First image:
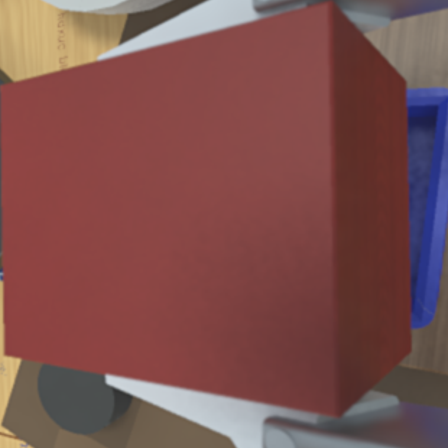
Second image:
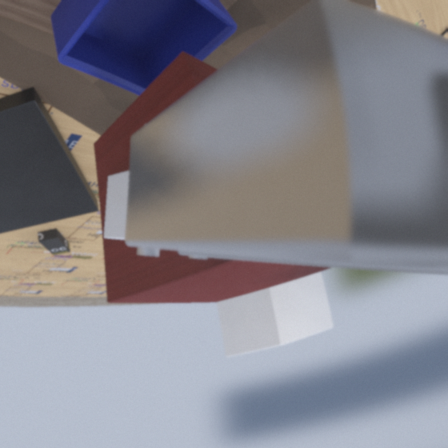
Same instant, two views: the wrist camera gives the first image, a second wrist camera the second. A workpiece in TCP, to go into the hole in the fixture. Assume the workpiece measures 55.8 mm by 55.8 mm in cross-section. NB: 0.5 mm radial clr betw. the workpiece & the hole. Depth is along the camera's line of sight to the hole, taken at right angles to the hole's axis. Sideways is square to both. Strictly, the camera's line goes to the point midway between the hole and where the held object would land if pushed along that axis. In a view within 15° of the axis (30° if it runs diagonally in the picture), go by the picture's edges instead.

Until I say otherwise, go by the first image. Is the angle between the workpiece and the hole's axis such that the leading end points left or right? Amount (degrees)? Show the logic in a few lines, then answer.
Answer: Leading end at [256, 219]
50 mm back along its center line: [167, 216]
If it were straight, that would be at [186, 225]
The difference has a component of 20.3 px left
At about 5.76 px/mm, that's 20.3 / 5.76 = 3.5 mm
Its tail end leans asin(3.5 / 50) = 4° that way, so its leading end points right
Final answer: right, 4 degrees
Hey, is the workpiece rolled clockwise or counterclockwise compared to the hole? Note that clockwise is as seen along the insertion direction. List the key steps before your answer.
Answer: Across its leading end, its midline runs from [254, 105] to [258, 334]
Matched to the hole, that would run from [268, 103] to [245, 332]
So it's rolled about 6° counterclockwise
Final answer: counterclockwise
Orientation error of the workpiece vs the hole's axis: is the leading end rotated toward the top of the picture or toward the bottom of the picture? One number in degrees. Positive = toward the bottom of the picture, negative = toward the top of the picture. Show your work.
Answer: Leading end at [256, 219]
50 mm back along its center line: [167, 216]
If it were straight, that would be at [186, 225]
The difference has a component of 8.7 px toward the top of the picture
At about 5.46 px/mm, that's 8.7 / 5.46 = 1.6 mm
Its tail end leans asin(1.6 / 50) = 2° that way, so its leading end points toward the bottom of the picture
Final answer: 2
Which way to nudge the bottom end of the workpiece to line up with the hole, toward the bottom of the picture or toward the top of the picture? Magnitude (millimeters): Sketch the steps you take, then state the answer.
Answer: Leading end at [256, 219], hole at [299, 204]
Gap along the axis ≈ 49.8 mm
Pushed straight in, it lands at [298, 216]
Its miss has a component of 12.0 px toward the bottom of the picture
Scale that way ≈ 3.28 px/mm
Offset = 12.0 / 3.28 = 3.7 mm
Final answer: up, 3.7 mm
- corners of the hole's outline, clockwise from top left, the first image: [206, 114], [438, 103], [412, 313], [191, 282]
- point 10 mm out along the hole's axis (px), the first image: [292, 204]
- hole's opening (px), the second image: [150, 39]
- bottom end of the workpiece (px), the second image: [190, 123]
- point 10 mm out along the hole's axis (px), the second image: [156, 53]
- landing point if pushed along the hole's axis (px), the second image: [156, 43]
